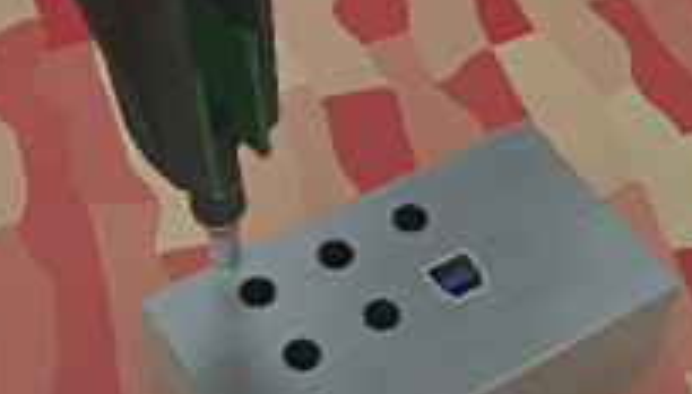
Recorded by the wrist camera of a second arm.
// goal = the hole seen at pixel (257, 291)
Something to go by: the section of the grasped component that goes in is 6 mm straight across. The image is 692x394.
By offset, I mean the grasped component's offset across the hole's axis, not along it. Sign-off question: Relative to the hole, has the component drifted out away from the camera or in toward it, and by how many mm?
Out away from the camera, 3 mm

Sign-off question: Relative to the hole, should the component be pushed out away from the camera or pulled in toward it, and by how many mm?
In toward the camera, 3 mm

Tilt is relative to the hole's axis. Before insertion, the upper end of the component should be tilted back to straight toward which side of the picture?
Right

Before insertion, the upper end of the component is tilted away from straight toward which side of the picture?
Left

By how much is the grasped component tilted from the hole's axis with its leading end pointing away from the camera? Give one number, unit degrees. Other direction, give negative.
+3
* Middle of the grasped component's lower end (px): [228, 258]
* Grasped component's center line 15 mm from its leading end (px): [219, 208]
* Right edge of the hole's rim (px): [276, 290]
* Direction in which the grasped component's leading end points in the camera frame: [0.07, 0.58, 0.81]
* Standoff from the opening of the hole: 6 mm
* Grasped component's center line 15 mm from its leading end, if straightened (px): [225, 204]
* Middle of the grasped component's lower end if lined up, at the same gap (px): [256, 272]
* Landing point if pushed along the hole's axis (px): [230, 278]
